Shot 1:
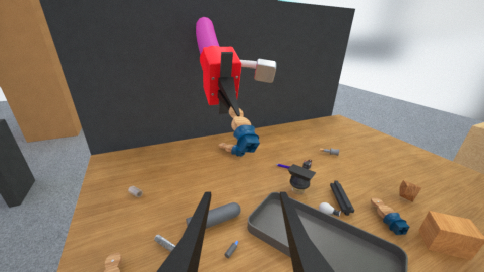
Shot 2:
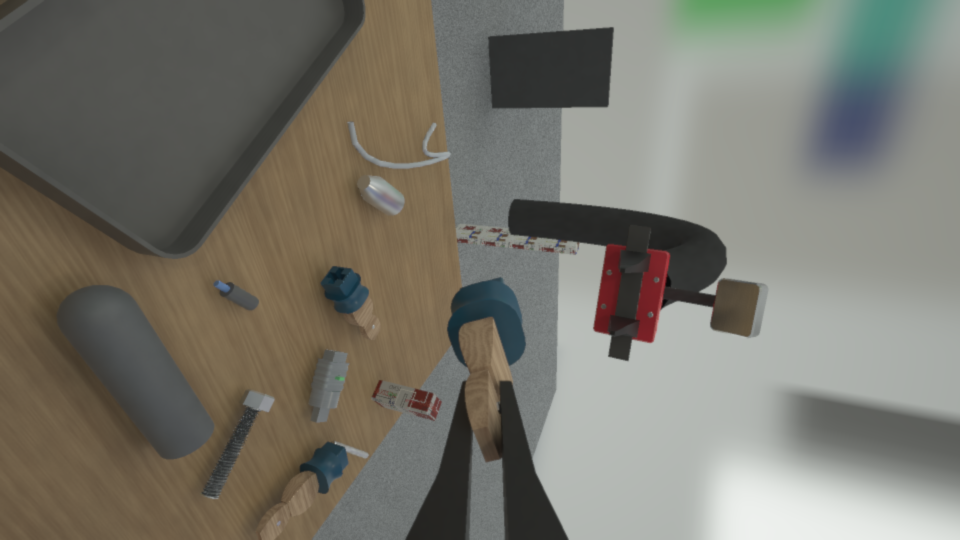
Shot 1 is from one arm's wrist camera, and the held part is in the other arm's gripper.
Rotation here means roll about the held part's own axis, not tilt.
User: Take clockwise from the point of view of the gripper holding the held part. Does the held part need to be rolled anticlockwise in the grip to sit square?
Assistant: no
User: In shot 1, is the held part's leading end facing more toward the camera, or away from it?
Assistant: toward
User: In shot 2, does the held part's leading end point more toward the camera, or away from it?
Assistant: away
